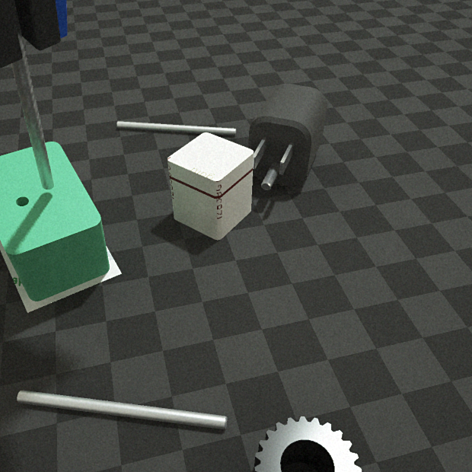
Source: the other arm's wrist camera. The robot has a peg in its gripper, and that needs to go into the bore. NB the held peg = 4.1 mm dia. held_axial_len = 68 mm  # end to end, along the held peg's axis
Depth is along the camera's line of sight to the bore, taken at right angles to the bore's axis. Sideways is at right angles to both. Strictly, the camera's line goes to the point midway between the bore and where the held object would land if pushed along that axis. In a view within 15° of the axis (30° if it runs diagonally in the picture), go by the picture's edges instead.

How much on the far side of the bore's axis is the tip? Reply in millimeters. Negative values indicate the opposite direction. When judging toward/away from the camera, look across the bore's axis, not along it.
0.9
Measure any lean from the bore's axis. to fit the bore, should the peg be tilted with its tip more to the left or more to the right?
right
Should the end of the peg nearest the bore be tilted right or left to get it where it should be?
right
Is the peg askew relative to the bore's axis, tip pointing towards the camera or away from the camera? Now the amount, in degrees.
away, 5 deg
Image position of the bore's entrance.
[22, 201]
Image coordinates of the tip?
[48, 185]
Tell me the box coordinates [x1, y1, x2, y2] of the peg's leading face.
[42, 181, 54, 190]
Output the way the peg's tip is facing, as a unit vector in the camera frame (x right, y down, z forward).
[-0.19, 0.45, 0.87]
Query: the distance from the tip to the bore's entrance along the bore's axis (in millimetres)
3.5 mm
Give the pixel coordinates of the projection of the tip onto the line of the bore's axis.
[19, 194]
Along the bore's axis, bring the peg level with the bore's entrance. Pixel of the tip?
[50, 192]
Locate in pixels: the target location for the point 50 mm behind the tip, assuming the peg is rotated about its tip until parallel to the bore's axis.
[8, 56]
